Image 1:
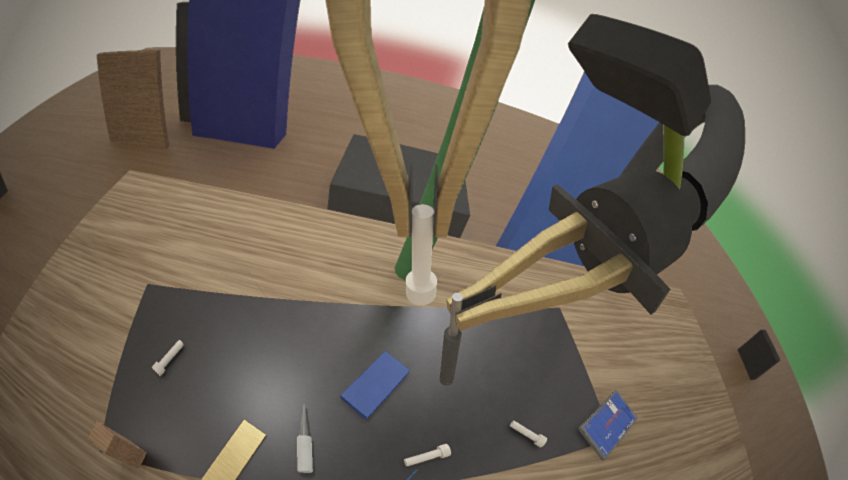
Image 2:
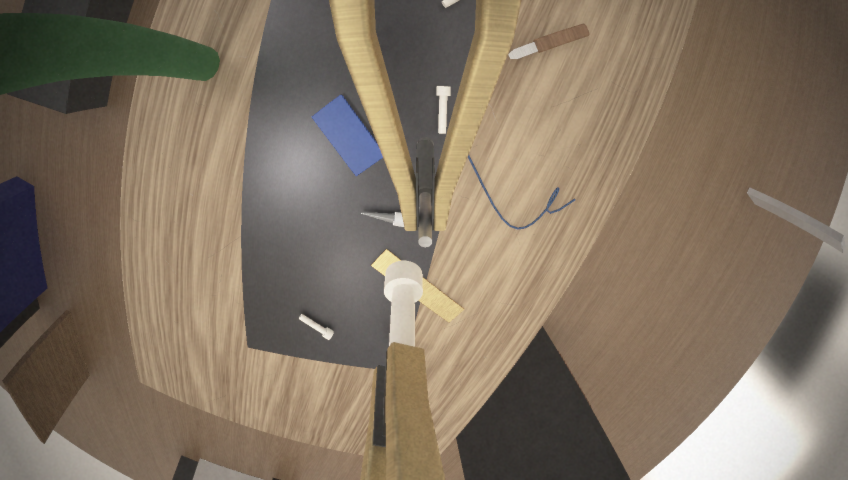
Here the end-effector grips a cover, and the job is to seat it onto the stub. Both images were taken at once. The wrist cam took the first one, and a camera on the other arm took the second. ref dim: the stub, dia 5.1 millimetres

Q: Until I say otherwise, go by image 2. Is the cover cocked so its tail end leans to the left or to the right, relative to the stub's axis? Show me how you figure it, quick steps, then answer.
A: Leading end at (403, 274)
30 mm back along its center line: (402, 335)
If it were straight, that would be at (399, 335)
The difference has a component of 2.5 px to the right
At about 3.01 px/mm, that's 2.5 / 3.01 = 0.8 mm
Its tail end leans asin(0.8 / 30) = 2° that way, so its leading end points to the left
So: right

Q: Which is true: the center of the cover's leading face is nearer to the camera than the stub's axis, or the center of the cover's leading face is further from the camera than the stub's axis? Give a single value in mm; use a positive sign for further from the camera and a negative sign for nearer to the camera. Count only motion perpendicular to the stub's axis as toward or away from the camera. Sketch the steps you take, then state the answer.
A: Image 2: leading end at (403, 274), stub at (425, 241)
Image 1: leading end at (421, 293), stub at (457, 296)
Let g be the gap along the axis, d the offset away from image 2's camera, and s the offset to the right in image 2
s ≈ -7.7 mm
In image 2 it looks 12.7 mm out along the axis: 0.61 g + 0.79 d + 0.04 s = 12.7
In image 1 it looks -0.5 mm out along the axis: 0.63 g - 0.38 d - 0.68 s = -0.5
Solving: g = 0.6 mm, d = 16.0 mm
So: 16.0

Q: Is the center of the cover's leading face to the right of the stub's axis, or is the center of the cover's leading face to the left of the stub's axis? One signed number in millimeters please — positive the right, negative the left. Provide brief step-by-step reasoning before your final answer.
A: Leading end at (403, 274), stub at (425, 241)
Gap along the axis ≈ 0.6 mm
Pushed straight on, it lands at (403, 273)
Its miss has a component of 20.1 px to the left
Scale that way ≈ 2.62 px/mm
Offset = 20.1 / 2.62 = 7.7 mm
So: -7.7
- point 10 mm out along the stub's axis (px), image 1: (459, 283)
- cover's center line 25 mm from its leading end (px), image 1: (421, 258)
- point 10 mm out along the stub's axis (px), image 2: (425, 259)
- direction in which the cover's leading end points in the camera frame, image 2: [-0.03, -0.61, 0.79]
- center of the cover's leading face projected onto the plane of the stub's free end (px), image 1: (421, 294)

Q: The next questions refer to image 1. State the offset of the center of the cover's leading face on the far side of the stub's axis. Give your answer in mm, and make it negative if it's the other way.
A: 0.4
